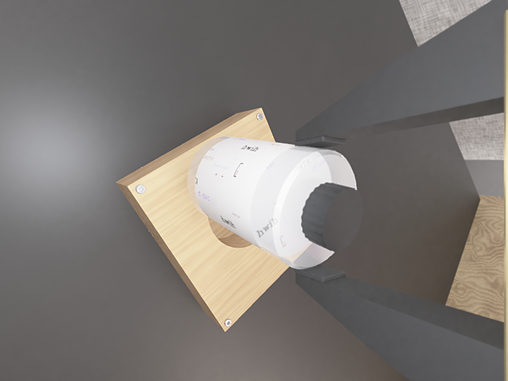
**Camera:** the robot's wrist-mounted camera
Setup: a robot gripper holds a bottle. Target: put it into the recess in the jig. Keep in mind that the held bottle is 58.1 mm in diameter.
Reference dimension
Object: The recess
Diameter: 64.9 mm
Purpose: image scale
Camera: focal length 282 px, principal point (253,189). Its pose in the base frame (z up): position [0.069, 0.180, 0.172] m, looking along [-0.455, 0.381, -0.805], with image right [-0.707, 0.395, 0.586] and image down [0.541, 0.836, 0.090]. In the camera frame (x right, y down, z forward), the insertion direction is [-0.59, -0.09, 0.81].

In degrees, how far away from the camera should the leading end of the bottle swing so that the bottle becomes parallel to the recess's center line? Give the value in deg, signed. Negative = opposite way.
3
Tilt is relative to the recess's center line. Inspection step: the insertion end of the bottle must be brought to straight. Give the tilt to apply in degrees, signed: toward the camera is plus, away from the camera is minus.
-3°
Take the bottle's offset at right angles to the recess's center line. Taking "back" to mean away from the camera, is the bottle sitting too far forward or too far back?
too far forward
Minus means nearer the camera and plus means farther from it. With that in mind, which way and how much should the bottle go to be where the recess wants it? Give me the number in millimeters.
+29.8 mm
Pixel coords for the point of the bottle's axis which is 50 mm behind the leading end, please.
(271,194)
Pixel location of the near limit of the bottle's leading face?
(190,170)
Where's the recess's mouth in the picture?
(244,207)
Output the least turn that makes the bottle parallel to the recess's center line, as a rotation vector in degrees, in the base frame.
[7, -2, 0]
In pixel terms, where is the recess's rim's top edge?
(252,167)
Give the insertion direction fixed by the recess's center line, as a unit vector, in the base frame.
[0.00, 0.00, -1.00]
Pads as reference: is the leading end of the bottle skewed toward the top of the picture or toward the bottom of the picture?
up
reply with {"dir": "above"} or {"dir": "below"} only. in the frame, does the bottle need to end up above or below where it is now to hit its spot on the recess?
{"dir": "below"}
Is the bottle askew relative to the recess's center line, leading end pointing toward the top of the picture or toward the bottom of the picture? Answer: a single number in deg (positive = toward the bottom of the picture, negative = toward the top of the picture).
-7
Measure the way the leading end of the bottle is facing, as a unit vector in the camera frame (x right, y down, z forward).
[-0.61, -0.22, 0.77]
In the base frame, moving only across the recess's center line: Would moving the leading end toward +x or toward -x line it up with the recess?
-x
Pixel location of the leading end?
(224,178)
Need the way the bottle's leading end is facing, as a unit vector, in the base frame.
[-0.04, -0.13, -0.99]
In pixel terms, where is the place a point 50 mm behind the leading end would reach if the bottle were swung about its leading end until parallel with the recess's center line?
(269,183)
